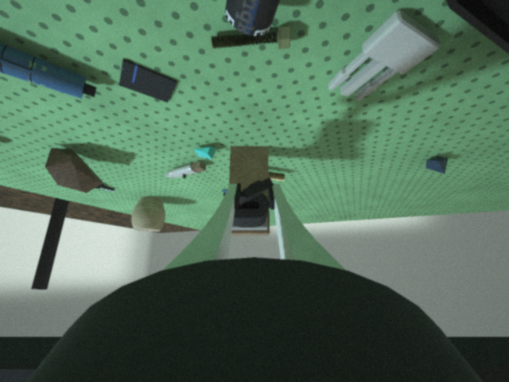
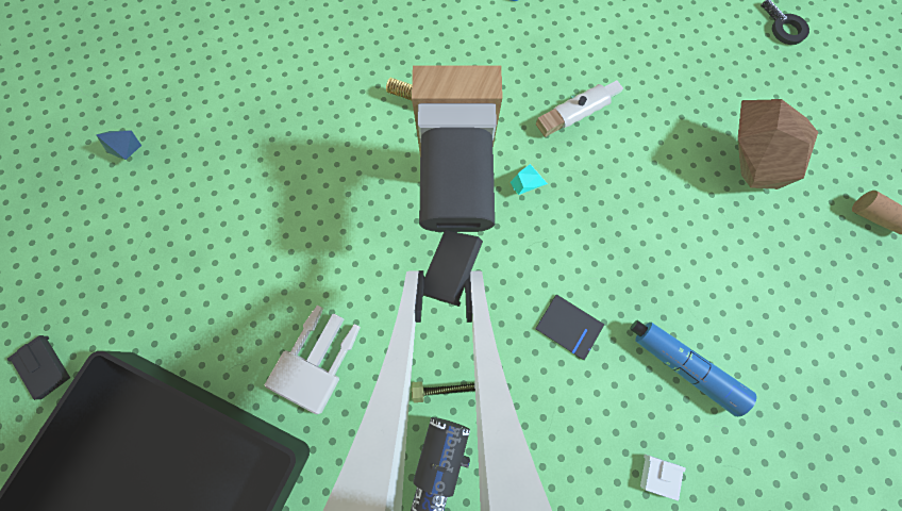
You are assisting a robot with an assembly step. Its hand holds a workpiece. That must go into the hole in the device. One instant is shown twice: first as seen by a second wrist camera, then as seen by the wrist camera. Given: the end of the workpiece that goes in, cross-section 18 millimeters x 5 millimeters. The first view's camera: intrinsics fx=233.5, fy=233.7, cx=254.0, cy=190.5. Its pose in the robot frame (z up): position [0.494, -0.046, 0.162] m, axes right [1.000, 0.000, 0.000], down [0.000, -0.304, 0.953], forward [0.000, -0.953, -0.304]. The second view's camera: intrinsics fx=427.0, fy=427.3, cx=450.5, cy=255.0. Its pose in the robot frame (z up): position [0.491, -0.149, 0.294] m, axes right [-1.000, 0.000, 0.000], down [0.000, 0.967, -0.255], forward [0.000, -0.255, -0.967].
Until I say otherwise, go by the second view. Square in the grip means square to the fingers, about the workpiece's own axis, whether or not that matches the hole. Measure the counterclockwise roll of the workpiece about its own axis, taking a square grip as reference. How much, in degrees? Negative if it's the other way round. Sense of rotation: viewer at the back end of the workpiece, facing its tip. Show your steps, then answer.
Across its tip, its midline runs from (446, 232) to (481, 238)
Square in the fingers, that would run from (444, 227) to (483, 242)
So it's rolled about 29° counterclockwise
Answer: 29

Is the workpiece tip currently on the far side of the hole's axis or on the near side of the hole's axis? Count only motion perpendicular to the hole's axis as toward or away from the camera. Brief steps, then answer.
The second view: tip at (463, 235), hole at (458, 225)
The first view: tip at (242, 199), hole at (246, 204)
Let g be the gap along the axis, d the offset away from the second view's camera, and s the offset to the right in the second view
s ≈ 2.2 mm
In the second view it looks 4.4 mm out along the axis: 0.95 g + 0.32 d = 4.4
In the first view it looks 4.1 mm out along the axis: 0.25 g + 0.96 d + 0.12 s = 4.1
Solving: g = 3.6 mm, d = 3.1 mm
Answer: far side

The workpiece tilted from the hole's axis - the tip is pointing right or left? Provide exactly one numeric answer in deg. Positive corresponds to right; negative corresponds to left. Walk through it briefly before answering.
Tip at (463, 235)
20 mm back along its center line: (446, 277)
If it were straight, that would be at (464, 280)
The difference has a component of 17.7 px left
At about 2.38 px/mm, that's 17.7 / 2.38 = 7.4 mm
Its back end leans asin(7.4 / 20) = 22° that way, so its tip points right
Answer: 22

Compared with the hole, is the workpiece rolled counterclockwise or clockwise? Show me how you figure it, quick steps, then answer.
Across its tip, its midline runs from (446, 232) to (481, 238)
Matched to the hole, that would run from (444, 227) to (483, 242)
So it's rolled about 29° counterclockwise
Answer: counterclockwise

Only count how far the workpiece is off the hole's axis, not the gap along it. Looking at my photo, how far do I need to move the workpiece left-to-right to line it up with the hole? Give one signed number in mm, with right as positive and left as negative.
-2.2 mm
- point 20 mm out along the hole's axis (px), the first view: (245, 197)
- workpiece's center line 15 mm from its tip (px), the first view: (250, 193)
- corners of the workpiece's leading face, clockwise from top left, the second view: (444, 229), (478, 236), (483, 241), (449, 234)
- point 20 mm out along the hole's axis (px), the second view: (458, 270)
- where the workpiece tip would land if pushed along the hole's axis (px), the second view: (463, 227)
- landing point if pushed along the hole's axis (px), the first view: (243, 200)
